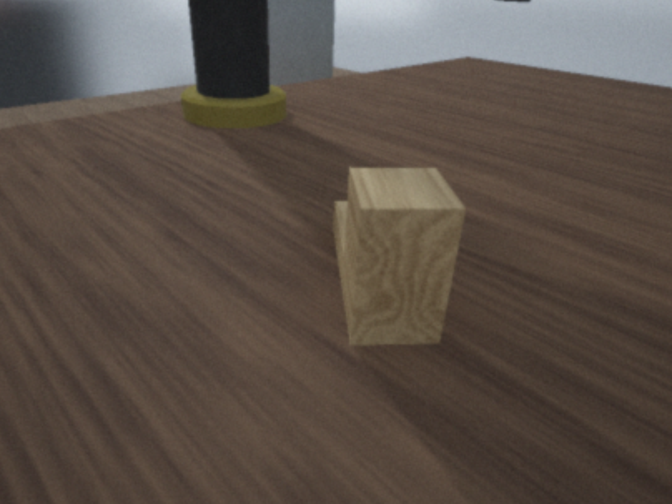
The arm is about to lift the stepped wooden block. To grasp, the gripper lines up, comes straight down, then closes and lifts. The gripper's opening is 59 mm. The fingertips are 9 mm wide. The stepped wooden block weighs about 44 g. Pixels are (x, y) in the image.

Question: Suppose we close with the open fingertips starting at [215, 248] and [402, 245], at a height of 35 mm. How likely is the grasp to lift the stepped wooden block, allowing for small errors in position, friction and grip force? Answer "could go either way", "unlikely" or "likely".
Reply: unlikely
